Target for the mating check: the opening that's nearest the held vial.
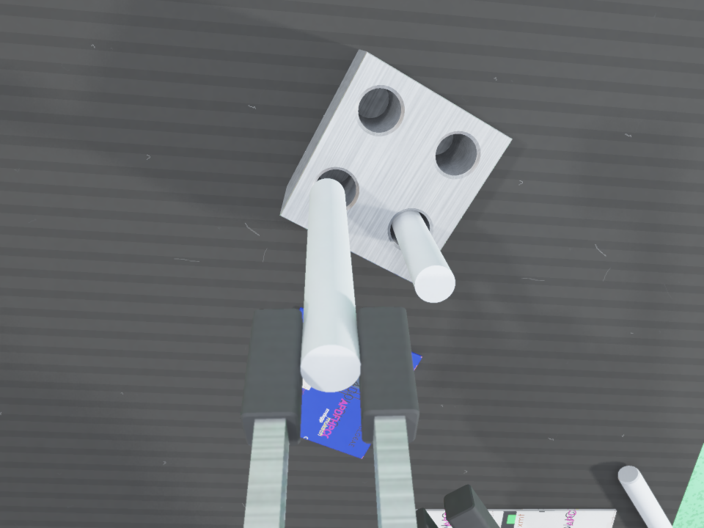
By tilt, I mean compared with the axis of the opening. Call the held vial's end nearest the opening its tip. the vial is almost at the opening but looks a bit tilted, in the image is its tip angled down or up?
its tip is angled up.
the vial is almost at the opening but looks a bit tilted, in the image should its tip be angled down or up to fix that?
its tip should be angled down.
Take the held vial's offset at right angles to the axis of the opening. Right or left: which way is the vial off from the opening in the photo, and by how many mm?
Left, 3 mm
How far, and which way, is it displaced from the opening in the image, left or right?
3 mm left
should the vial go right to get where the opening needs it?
yes
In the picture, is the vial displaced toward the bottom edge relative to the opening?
No
